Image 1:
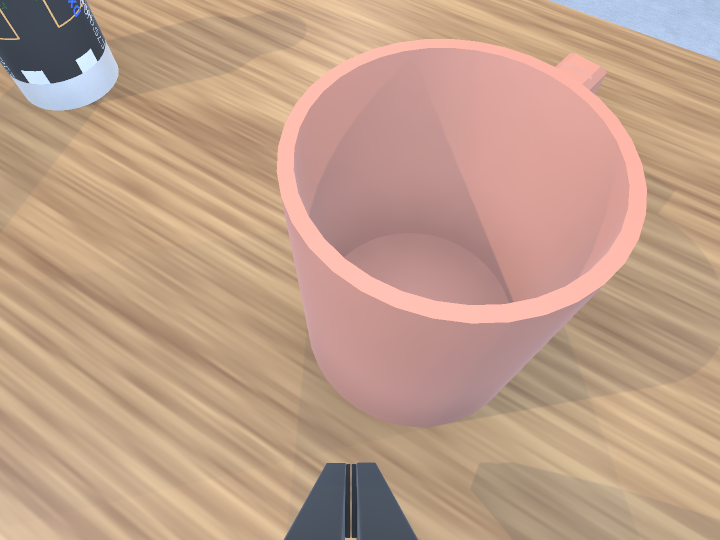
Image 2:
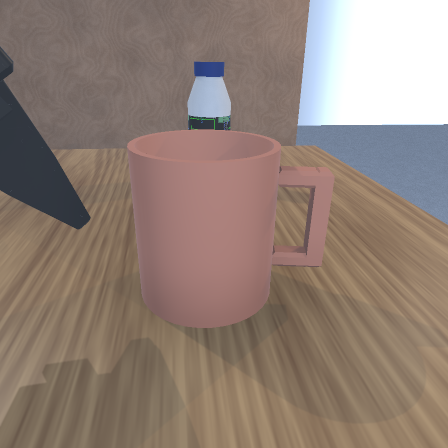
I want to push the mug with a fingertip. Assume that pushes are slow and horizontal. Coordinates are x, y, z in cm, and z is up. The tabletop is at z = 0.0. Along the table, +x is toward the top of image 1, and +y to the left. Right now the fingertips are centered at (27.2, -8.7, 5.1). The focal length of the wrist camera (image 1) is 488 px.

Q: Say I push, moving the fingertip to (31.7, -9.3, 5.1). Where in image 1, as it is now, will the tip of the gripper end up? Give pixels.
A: (374, 291)

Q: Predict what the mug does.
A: It slides, and turns clockwise by about 10° (seen from above).

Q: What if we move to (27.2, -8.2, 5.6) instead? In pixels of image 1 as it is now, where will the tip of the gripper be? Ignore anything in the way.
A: (325, 477)
